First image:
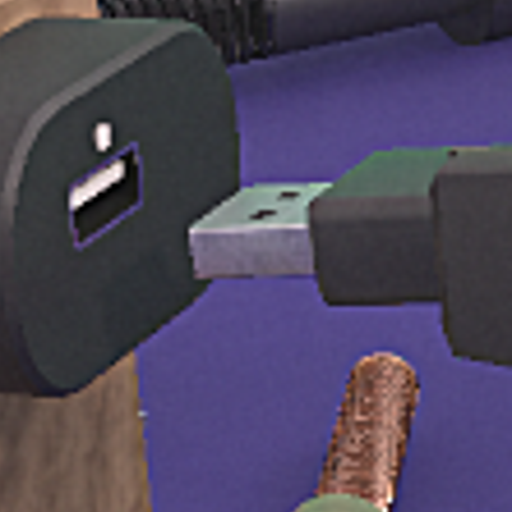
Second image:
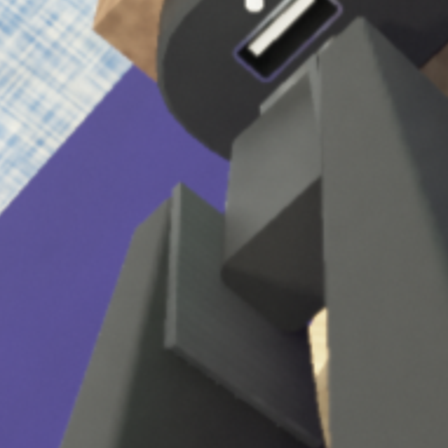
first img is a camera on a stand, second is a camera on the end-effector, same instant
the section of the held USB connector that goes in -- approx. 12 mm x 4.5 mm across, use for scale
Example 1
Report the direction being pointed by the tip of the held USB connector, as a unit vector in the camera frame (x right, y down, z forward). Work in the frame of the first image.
[-0.87, 0.06, 0.49]

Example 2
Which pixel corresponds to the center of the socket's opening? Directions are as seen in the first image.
[106, 195]

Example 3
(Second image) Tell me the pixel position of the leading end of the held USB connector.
[311, 83]

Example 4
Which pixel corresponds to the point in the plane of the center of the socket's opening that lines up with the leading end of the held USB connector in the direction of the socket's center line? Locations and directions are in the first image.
[110, 226]

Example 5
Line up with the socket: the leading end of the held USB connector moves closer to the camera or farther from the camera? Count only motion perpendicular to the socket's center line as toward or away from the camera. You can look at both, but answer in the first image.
closer

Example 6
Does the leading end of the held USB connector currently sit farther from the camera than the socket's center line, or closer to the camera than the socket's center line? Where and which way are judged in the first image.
farther

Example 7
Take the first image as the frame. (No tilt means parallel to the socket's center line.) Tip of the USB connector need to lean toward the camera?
Yes

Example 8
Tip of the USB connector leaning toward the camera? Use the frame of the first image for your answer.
No

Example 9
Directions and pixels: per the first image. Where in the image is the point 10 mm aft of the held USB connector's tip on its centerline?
[326, 228]

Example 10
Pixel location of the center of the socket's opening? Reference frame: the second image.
[287, 31]

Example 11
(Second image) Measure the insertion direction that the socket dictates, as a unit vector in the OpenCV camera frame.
[-0.14, -0.51, 0.85]

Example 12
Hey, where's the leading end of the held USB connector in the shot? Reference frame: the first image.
[219, 232]

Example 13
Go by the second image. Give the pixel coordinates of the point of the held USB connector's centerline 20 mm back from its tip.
[314, 157]

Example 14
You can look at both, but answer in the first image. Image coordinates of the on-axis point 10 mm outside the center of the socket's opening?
[211, 200]

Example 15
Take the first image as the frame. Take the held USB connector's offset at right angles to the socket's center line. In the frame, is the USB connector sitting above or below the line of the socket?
Below

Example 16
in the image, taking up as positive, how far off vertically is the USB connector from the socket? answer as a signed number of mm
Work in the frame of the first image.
-2.6 mm

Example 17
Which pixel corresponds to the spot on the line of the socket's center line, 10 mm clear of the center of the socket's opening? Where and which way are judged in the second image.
[292, 65]

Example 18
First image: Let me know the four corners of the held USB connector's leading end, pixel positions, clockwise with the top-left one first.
[184, 229], [244, 185], [253, 235], [194, 280]

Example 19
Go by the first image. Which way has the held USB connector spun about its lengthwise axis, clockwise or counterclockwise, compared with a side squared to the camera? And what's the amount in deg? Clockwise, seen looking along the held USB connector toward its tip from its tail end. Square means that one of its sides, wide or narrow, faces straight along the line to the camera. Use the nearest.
18° counterclockwise

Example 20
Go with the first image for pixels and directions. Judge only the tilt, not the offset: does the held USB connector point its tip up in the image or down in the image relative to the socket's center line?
down

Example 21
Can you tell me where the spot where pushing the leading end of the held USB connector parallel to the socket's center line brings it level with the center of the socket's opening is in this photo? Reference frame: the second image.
[305, 46]

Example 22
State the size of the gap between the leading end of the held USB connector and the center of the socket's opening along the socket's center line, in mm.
10.4
